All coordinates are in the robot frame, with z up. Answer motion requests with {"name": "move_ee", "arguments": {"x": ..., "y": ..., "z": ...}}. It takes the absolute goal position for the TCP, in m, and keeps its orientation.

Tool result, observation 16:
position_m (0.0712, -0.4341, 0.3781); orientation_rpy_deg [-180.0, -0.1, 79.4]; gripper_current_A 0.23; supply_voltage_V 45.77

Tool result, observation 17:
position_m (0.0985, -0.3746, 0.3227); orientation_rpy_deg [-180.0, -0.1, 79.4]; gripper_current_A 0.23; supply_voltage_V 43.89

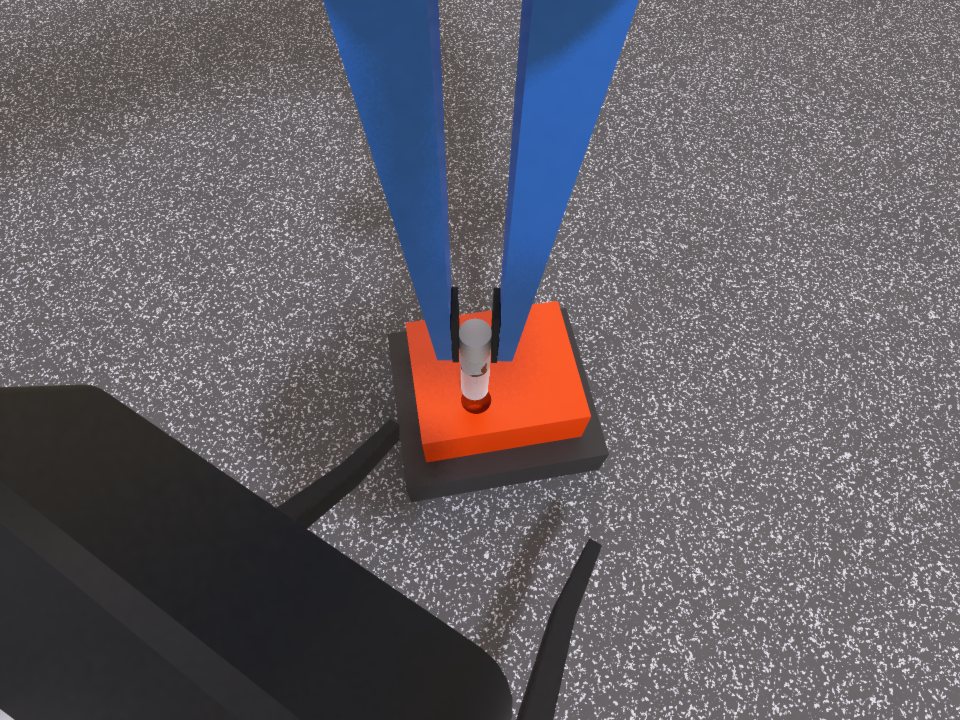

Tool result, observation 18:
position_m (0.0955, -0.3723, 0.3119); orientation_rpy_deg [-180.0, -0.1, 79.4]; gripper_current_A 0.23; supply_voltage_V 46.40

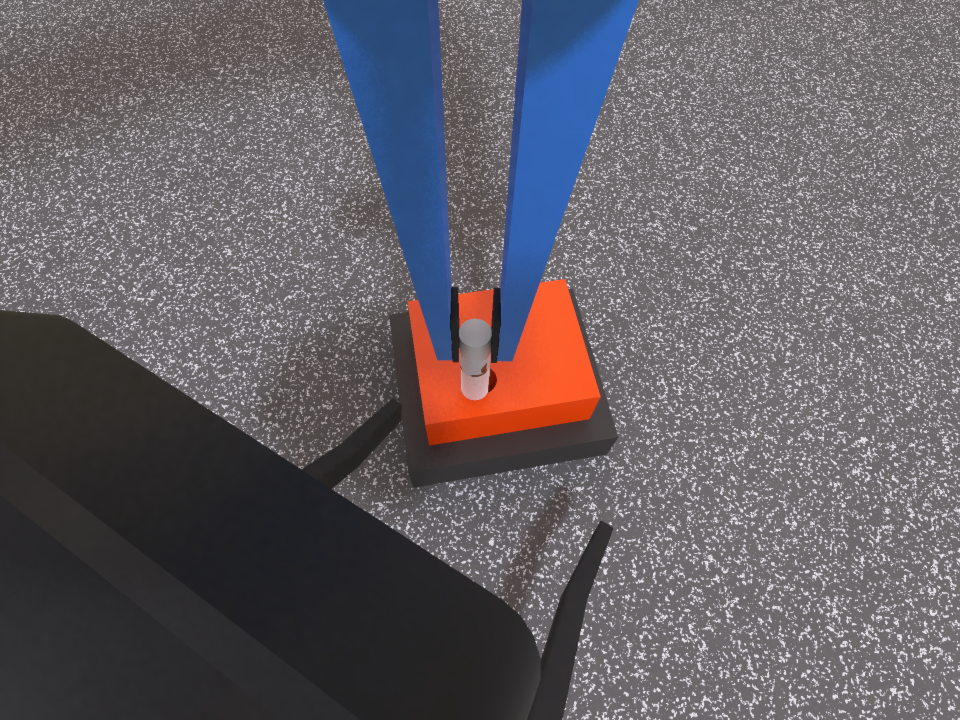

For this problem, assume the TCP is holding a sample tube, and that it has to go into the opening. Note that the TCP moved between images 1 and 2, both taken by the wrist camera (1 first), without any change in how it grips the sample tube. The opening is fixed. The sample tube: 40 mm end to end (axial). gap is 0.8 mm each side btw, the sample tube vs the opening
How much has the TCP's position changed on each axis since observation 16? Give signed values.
(0.0243, 0.0618, -0.0662)
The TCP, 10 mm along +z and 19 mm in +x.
{"name": "move_ee", "arguments": {"x": 0.1145, "y": -0.3723, "z": 0.3219}}
